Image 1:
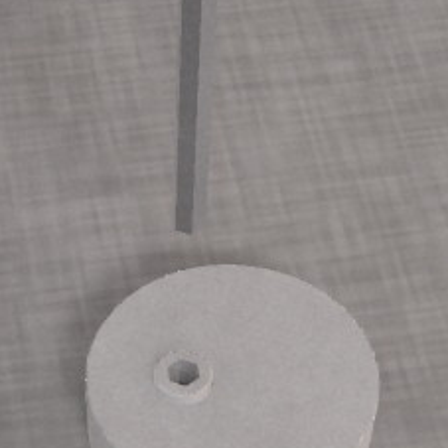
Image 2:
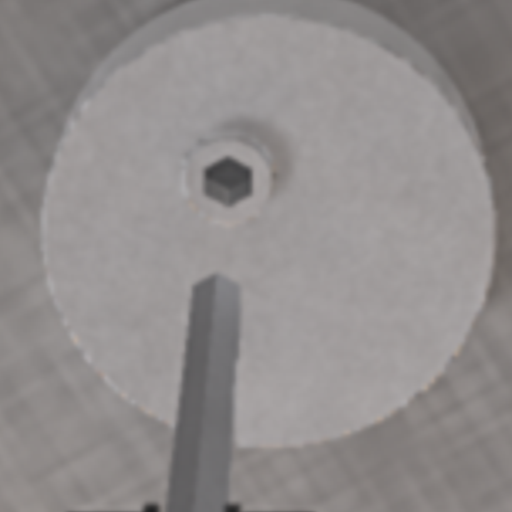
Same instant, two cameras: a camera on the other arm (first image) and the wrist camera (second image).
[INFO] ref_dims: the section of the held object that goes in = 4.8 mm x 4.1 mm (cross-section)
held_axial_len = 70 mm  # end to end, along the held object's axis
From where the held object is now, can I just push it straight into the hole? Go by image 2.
Yes. It's lined up and straight, so guide it straight in.
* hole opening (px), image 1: (183, 372)
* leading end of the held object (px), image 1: (188, 223)
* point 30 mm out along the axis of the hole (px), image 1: (188, 234)
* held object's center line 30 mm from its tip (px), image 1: (195, 44)
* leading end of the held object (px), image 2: (217, 297)
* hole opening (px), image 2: (228, 181)
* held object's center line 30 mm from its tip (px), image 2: (203, 444)
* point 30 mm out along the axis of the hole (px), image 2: (218, 289)
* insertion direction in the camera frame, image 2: [0.00, -0.37, 0.93]
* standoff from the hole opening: 32.0 mm
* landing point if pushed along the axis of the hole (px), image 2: (228, 181)
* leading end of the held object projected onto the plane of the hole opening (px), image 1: (183, 372)
